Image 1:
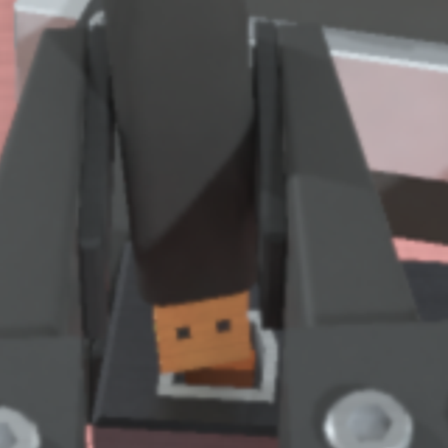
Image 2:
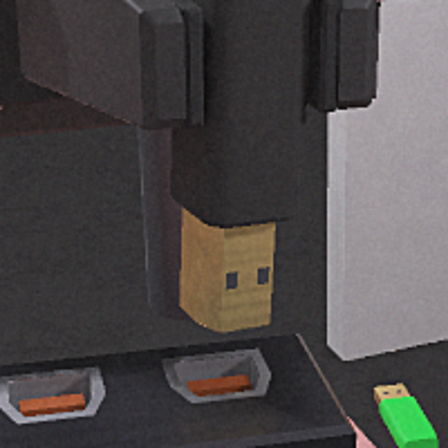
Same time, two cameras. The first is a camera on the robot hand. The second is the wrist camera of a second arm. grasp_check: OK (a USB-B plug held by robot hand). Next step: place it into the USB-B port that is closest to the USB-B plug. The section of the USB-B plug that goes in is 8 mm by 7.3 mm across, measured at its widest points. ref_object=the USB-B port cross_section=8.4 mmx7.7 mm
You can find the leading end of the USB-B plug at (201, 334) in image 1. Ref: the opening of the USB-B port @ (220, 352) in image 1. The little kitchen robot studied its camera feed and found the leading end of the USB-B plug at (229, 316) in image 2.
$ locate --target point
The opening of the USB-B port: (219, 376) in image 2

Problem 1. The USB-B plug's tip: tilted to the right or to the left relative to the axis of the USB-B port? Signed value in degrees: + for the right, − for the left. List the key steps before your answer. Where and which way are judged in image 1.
Tip at (201, 334)
30 mm back along its center line: (182, 108)
If it were straight, that would be at (204, 102)
The difference has a component of 21.7 px to the left
At about 12.5 px/mm, that's 21.7 / 12.5 = 1.7 mm
Its rear end leans asin(1.7 / 30) = 3° that way, so its tip points to the right
=> 3
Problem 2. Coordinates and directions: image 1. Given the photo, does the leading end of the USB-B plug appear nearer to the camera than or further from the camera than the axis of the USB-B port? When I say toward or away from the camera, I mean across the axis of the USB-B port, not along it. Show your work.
Image 1: tip at (201, 334), USB-B port at (220, 352)
Image 2: tip at (229, 316), USB-B port at (219, 376)
Let g be the gap along the axis, d the offset away from image 1's camera, and s the offset to the right in image 1
s ≈ -1.8 mm
In image 1 it looks 1.6 mm out along the axis: 0.59 g + 0.81 d + 0.01 s = 1.6
In image 2 it looks 6.1 mm out along the axis: 0.88 g - 0.46 d - 0.13 s = 6.1
Solving: g = 5.6 mm, d = -2.1 mm
=> Nearer
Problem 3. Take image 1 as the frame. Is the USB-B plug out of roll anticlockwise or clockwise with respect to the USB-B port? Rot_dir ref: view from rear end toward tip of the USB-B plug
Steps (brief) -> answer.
Across its tip, its midline runs from (157, 342) to (244, 326)
Matched to the USB-B port, that would run from (157, 333) to (245, 335)
So it's rolled about 14° anticlockwise
=> Anticlockwise
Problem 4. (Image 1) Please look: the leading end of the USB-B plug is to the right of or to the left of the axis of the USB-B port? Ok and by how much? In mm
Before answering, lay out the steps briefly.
Tip at (201, 334), USB-B port at (220, 352)
Gap along the axis ≈ 5.6 mm
Pushed straight in, it lands at (200, 371)
Its miss has a component of 19.6 px to the left
Scale that way ≈ 10.71 px/mm
Offset = 19.6 / 10.71 = 1.8 mm
=> Left, 1.8 mm
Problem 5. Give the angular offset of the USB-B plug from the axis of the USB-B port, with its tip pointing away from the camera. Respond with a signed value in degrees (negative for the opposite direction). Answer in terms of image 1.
1
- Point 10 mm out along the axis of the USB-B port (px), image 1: (222, 285)
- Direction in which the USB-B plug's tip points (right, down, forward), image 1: [-0.03, 0.79, 0.61]
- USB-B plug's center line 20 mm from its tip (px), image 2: (237, 129)
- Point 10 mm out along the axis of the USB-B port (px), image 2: (217, 288)
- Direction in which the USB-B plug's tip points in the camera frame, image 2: [-0.05, 0.93, 0.38]
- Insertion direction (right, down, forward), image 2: [-0.01, 0.91, 0.41]
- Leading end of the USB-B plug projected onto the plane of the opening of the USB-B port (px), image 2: (230, 364)
